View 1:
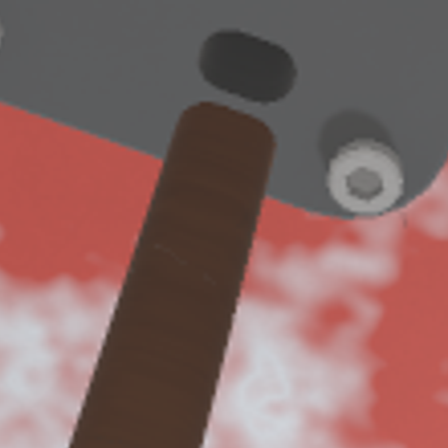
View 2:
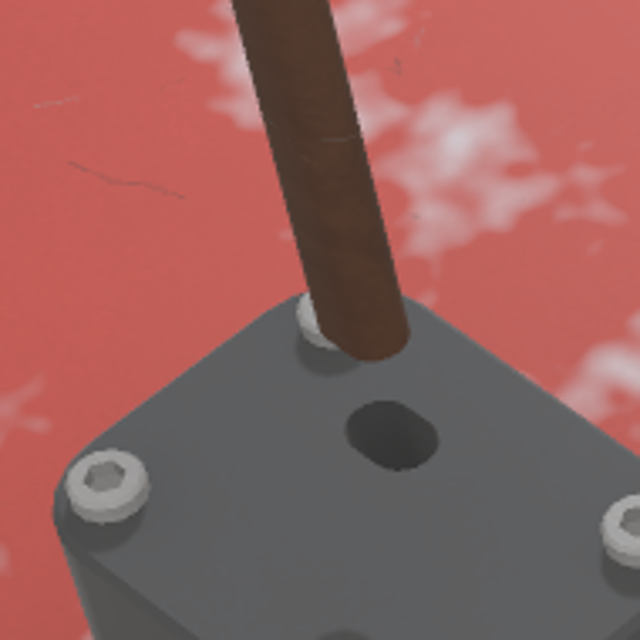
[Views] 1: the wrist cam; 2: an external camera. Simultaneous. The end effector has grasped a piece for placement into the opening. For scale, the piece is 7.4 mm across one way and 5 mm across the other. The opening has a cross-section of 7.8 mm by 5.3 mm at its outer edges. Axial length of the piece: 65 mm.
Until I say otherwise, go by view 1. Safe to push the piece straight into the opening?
Yes. It's lined up and straight, so push it straight in.
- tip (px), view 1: (225, 138)
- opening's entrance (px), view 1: (247, 66)
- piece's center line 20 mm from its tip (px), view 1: (183, 285)
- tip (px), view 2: (364, 327)
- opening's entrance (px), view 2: (391, 435)
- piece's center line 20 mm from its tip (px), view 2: (313, 129)
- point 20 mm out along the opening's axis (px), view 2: (344, 246)
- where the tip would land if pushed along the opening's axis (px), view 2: (391, 436)
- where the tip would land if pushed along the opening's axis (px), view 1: (247, 65)
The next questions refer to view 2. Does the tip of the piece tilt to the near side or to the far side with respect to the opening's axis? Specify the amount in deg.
0°
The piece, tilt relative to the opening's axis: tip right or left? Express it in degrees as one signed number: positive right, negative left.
0
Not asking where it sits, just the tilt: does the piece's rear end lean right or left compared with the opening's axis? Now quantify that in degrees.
0°
